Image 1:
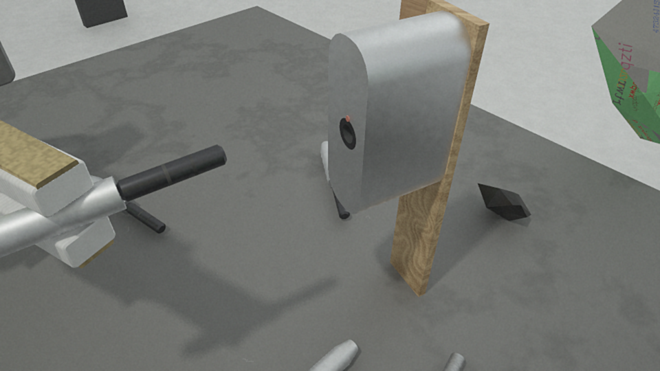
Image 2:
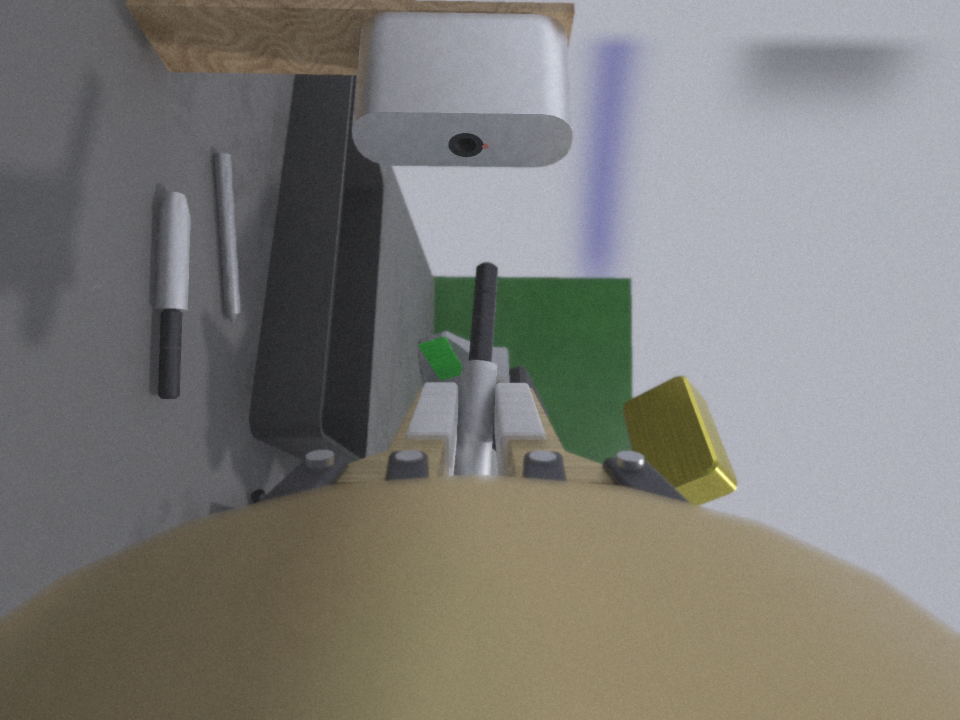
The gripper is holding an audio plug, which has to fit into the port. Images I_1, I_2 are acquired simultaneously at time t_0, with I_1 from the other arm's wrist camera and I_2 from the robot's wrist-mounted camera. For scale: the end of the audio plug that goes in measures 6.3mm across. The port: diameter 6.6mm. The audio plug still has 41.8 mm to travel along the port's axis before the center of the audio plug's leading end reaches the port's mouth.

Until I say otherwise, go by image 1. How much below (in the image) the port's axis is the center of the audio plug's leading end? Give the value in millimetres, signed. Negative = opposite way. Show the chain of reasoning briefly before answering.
Tip at (223, 153), port at (347, 133)
Gap along the axis ≈ 41.8 mm
Pushed straight in, it lands at (347, 116)
Its miss has a component of 16.7 px up in the image
Scale that way ≈ 3.07 px/mm
Offset = 16.7 / 3.07 = 5.4 mm
Answer: -5.4

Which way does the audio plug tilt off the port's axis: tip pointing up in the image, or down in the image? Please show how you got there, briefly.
Tip at (223, 153)
50 mm back along its center line: (39, 222)
If it were straight, that would be at (33, 210)
The difference has a component of 13.2 px down in the image
At about 3.98 px/mm, that's 13.2 / 3.98 = 3.3 mm
Its back end leans asin(3.3 / 50) = 4° that way, so its tip points up in the image
Answer: up

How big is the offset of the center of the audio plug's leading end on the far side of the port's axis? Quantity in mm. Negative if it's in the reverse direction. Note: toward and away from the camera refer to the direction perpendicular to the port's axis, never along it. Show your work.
Image 1: tip at (223, 153), port at (347, 133)
Image 2: tip at (487, 265), port at (465, 145)
Let g be the gap along the axis, d the offset away from image 1's camera, and s the offset downward in image 1
s ≈ -5.4 mm
In image 1 it looks 36.0 mm out along the axis: 0.9 g + 0.43 d + 0.01 s = 36.0
In image 2 it looks 31.9 mm out along the axis: 0.77 g - 0.49 d + 0.41 s = 31.9
Solving: g = 41.9 mm, d = -3.8 mm
Answer: -3.8

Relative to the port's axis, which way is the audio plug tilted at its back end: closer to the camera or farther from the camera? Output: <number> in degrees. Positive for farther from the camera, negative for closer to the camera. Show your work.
If it were straight, the audio plug would be seen about 79° from end-on
It's seen about 81° from end-on
Its back end leans 81 - 79 = 2° farther from the camera, so its tip points closer to the camera
Answer: 2
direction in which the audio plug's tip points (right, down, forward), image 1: [0.86, -0.38, 0.33]
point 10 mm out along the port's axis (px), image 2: (465, 172)
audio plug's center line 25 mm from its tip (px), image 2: (481, 347)
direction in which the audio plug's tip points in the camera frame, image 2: [0.07, -0.96, 0.29]
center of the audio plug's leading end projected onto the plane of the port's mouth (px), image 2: (487, 145)
